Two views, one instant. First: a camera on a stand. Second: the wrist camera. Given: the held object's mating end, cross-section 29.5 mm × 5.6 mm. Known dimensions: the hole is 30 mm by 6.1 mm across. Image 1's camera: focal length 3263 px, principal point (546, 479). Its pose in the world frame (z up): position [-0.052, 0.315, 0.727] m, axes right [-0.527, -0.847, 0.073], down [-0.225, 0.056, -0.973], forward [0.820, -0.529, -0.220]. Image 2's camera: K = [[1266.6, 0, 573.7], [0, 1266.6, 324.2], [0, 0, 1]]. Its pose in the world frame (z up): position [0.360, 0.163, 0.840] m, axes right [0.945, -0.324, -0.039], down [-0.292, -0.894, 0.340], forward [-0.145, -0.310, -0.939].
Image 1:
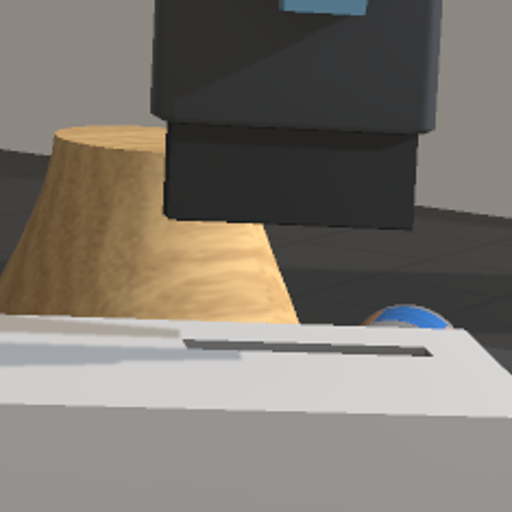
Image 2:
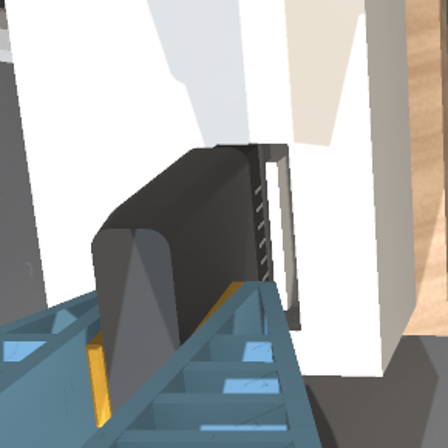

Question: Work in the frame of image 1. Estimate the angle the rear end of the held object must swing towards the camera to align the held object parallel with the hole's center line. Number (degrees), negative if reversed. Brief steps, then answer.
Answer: If it were straight, the held object would be seen about 81° from end-on
It's seen about 84° from end-on
Its rear end leans 84 - 81 = 3° farther from the camera, so its tip points closer to the camera
So: 3
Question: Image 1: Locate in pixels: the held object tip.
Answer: (287, 223)
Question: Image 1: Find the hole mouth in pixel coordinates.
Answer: (308, 348)
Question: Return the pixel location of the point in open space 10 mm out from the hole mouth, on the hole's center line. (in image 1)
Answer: (312, 266)
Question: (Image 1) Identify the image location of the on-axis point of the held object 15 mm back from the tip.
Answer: (294, 97)
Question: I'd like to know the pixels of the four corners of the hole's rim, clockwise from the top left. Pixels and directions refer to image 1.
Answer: (181, 339), (424, 347), (433, 356), (187, 349)
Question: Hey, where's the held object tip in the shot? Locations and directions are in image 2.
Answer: (246, 246)
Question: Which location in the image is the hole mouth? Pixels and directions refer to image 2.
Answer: (275, 239)
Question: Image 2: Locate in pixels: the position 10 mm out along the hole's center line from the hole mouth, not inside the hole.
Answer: (257, 258)
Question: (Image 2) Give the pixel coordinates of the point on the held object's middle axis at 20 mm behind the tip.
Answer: (210, 291)
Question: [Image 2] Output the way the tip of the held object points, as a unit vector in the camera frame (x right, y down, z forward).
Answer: [-0.01, -0.34, 0.94]
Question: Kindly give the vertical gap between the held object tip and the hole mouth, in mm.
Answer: 15.1
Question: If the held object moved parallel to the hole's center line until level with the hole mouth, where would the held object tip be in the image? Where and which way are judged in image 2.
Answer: (274, 218)
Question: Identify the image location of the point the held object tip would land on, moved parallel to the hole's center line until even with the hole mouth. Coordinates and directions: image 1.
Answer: (280, 347)
